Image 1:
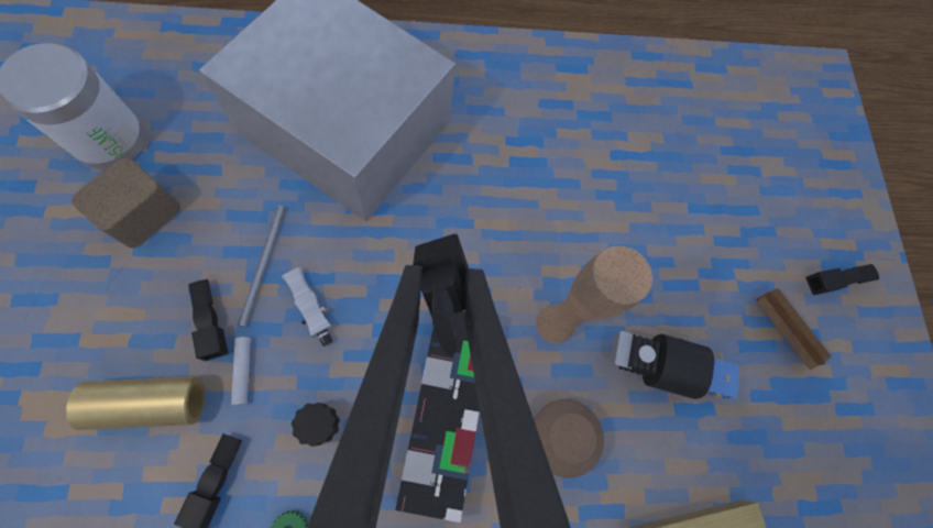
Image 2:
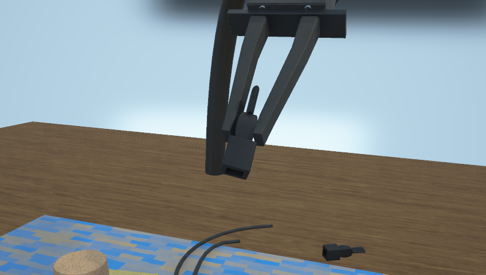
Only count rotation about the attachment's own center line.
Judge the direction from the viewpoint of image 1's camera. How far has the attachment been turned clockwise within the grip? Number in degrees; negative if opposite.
-22
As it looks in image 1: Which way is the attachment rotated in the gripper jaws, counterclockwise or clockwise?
counterclockwise
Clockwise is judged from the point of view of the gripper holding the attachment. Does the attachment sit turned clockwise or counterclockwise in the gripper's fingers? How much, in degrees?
22° counterclockwise
